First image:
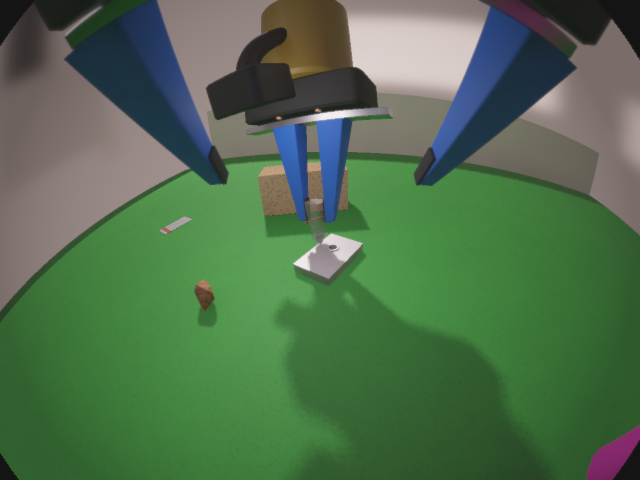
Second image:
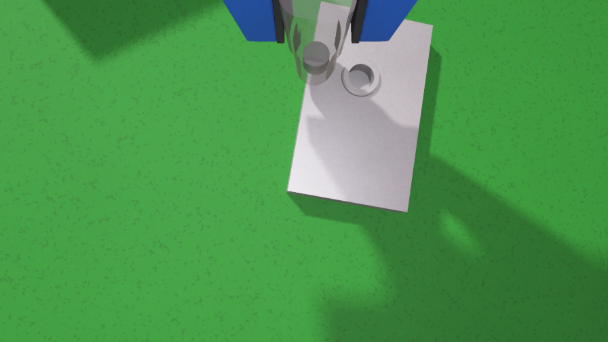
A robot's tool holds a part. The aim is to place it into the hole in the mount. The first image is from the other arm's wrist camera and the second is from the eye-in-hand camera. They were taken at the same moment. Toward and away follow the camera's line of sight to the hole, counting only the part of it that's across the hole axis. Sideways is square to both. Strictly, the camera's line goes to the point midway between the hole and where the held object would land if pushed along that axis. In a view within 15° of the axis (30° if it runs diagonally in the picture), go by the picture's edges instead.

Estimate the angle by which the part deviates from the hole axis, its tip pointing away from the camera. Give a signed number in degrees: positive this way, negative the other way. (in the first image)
-6
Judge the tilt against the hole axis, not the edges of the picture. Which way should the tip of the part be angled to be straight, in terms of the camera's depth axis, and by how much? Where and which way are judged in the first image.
Away from the camera, 6°
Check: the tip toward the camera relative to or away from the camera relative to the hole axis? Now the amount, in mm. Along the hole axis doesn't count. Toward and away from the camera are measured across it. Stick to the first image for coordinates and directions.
Away, 7 mm
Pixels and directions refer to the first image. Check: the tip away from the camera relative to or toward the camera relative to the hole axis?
Away
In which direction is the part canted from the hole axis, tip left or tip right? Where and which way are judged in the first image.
Right
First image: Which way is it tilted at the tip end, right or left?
right
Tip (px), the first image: (320, 242)
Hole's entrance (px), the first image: (332, 246)
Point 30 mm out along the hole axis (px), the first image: (332, 215)
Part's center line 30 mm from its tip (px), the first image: (316, 210)
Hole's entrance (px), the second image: (361, 76)
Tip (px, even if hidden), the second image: (315, 67)
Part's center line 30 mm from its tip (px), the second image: (318, 6)
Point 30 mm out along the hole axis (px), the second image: (394, 28)
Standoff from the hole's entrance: 0 mm
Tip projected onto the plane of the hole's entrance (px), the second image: (315, 67)
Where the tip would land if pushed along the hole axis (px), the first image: (320, 242)
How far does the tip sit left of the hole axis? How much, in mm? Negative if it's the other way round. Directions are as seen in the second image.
13
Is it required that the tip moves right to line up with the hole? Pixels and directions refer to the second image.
Yes
